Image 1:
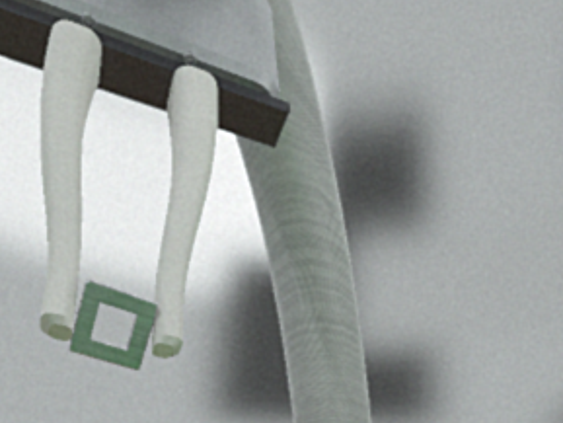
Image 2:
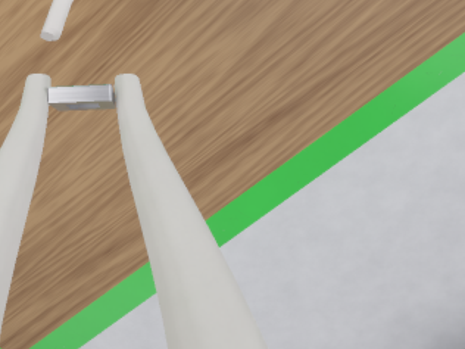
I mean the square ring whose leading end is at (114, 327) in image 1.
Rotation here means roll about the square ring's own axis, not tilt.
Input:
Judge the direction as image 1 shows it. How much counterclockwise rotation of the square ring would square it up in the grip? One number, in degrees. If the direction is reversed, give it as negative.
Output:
7
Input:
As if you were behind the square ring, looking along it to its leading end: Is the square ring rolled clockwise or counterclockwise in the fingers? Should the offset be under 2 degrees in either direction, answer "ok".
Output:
counterclockwise
